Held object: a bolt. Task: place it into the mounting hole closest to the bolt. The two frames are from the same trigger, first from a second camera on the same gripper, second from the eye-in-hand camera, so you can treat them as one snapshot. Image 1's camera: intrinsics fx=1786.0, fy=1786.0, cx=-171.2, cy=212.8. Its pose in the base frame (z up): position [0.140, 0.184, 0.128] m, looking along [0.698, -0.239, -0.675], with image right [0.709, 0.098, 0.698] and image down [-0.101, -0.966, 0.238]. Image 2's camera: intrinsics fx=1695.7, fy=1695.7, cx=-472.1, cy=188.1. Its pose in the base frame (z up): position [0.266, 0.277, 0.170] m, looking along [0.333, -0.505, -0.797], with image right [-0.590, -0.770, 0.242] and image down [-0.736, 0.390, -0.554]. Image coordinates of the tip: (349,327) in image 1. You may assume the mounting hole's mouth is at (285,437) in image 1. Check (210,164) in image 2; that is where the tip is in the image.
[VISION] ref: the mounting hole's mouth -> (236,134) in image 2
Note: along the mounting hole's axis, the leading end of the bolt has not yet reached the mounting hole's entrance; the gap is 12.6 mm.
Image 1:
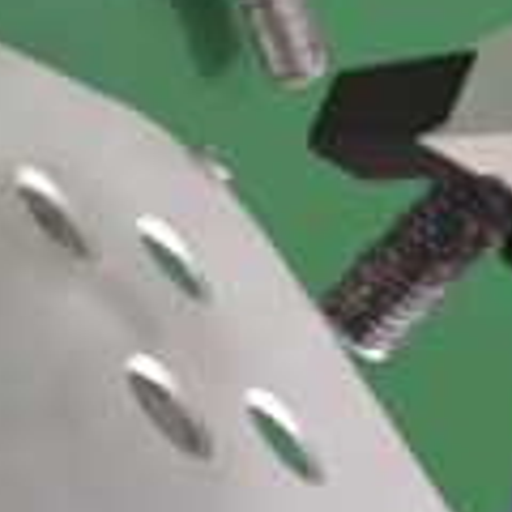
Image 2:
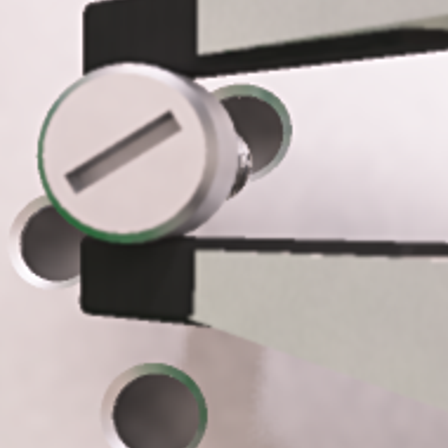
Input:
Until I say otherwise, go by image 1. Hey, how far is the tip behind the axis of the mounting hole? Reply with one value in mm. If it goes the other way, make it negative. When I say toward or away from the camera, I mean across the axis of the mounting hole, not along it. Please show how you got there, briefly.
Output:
Image 1: tip at (349,327), mounting hole at (285,437)
Image 2: tip at (210,164), mounting hole at (236,134)
Let g be the gap along the axis, d the offset away from image 1's camera, and s the offset downward in image 1
s ≈ -4.4 mm
In image 1 it looks 10.5 mm out along the axis: 0.95 g + 0.3 d = 10.5
In image 2 it looks -0.4 mm out along the axis: 0.35 g + 0.93 d + 0.12 s = -0.4
Solving: g = 12.5 mm, d = -4.6 mm
So: -4.6
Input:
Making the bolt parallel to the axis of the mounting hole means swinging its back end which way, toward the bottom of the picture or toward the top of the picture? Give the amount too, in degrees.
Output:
8° down
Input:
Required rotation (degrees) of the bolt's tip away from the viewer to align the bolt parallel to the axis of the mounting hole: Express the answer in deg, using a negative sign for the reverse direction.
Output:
-8
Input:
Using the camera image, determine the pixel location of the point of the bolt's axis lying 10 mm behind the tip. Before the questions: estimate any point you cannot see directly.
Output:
(424,249)
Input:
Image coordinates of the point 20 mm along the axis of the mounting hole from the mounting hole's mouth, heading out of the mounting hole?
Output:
(457,309)
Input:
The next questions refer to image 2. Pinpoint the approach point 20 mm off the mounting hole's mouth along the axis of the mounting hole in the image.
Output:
(179,83)
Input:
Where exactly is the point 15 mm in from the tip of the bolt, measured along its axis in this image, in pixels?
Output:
(167,158)
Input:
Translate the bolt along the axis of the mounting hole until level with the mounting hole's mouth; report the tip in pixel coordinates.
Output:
(245,192)
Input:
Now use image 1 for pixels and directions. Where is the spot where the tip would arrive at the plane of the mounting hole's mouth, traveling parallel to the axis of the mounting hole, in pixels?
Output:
(243,408)
